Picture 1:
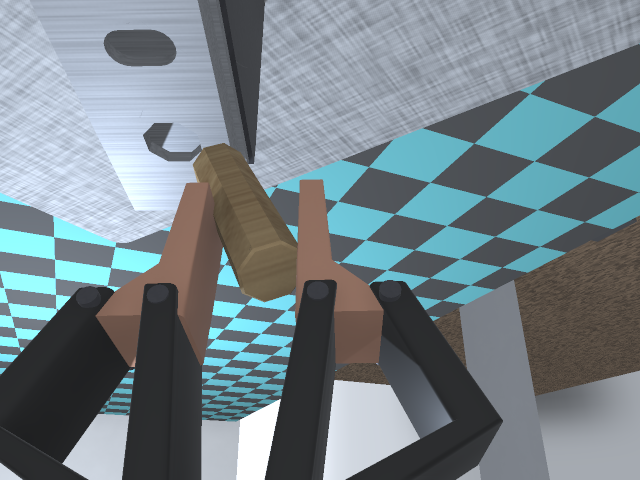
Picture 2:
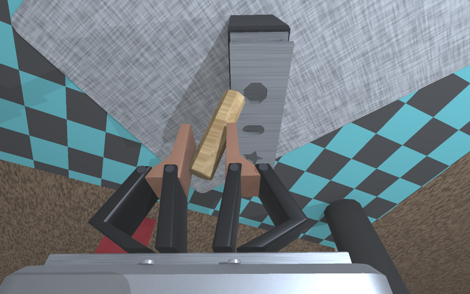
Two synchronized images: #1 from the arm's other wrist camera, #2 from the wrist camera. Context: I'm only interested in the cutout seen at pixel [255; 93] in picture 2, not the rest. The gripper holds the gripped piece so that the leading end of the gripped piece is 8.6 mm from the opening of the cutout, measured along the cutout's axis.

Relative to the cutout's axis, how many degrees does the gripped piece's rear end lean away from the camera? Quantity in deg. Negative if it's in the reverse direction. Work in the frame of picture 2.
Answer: 22
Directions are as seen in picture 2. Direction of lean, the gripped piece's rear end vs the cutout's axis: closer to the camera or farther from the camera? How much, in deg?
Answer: Farther, 22°
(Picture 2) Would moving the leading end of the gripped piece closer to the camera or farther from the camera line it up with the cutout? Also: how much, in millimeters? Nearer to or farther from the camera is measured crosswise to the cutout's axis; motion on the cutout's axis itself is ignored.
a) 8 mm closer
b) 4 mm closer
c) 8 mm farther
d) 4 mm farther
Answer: d
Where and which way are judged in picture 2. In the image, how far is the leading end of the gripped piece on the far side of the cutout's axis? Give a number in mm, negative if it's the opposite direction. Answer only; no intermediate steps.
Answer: -4
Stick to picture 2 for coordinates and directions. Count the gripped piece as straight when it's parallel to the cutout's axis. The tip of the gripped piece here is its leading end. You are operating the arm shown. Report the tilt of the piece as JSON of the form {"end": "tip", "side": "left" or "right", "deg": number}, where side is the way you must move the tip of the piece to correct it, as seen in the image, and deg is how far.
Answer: {"end": "tip", "side": "left", "deg": 22}
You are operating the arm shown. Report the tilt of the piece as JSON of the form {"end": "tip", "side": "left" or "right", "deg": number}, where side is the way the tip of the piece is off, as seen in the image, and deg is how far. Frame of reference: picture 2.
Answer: {"end": "tip", "side": "right", "deg": 22}
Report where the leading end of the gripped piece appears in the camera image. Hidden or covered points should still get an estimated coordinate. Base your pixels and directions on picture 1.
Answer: [218, 166]
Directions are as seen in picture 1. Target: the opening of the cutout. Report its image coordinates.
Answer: [172, 142]
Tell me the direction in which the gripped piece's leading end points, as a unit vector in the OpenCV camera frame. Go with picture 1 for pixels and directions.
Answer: [-0.35, -0.50, 0.79]
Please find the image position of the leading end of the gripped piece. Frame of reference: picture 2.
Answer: [234, 96]
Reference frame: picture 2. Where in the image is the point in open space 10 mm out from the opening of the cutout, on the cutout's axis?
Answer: [256, 100]
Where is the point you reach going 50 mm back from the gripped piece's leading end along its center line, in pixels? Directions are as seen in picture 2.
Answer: [207, 156]
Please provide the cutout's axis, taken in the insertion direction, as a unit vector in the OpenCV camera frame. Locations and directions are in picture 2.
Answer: [0.00, -0.69, 0.72]
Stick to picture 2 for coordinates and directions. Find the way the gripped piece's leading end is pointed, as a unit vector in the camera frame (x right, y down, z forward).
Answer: [0.35, -0.86, 0.36]
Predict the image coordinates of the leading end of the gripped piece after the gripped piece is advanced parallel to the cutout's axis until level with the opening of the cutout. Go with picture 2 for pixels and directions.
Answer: [234, 90]
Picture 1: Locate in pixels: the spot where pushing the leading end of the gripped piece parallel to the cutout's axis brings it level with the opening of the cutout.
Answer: [221, 147]
